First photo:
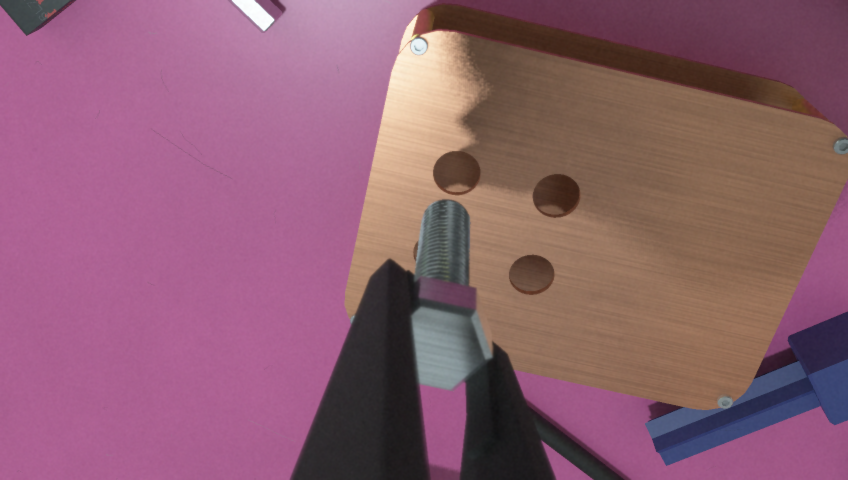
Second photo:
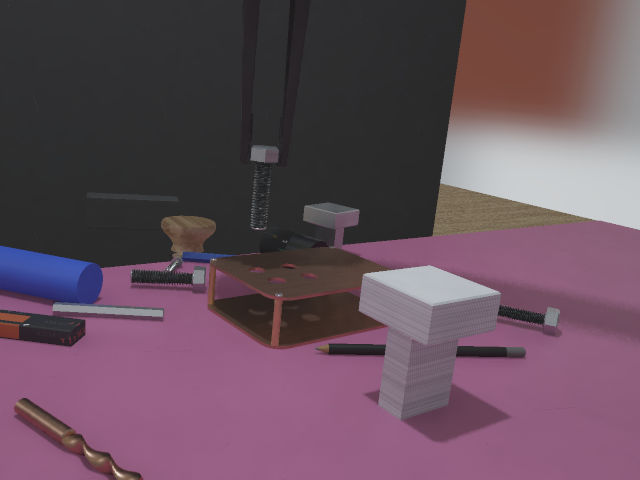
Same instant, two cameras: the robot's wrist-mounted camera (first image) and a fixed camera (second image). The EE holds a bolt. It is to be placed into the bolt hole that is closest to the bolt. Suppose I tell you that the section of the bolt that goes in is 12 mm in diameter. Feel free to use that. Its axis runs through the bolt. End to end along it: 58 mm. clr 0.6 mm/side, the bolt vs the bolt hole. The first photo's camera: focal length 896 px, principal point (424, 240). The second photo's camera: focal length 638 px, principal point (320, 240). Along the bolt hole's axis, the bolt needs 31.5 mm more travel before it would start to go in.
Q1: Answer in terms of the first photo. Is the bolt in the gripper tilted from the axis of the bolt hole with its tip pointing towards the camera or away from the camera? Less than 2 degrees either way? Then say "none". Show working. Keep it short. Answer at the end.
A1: Tip at (446, 220)
50 mm back along its center line: (437, 327)
If it were straight, that would be at (437, 327)
The difference has a component of 0.0 px towards the camera
At about 4.41 px/mm, that's 0.0 / 4.41 = 0.0 mm
Its tail end leans asin(0.0 / 50) = 0° that way
Final answer: none
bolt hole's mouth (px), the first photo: (456, 173)
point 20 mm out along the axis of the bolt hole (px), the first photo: (455, 202)
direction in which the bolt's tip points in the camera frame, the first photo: [0.05, -0.44, 0.90]
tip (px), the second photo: (258, 228)
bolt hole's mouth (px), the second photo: (257, 270)
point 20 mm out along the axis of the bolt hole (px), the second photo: (259, 243)
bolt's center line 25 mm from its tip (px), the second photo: (261, 193)
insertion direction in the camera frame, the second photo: [-0.10, 0.97, 0.23]
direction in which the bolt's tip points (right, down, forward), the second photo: [-0.10, 0.97, 0.23]
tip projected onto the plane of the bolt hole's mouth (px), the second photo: (255, 270)
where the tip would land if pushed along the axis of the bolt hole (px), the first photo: (449, 172)
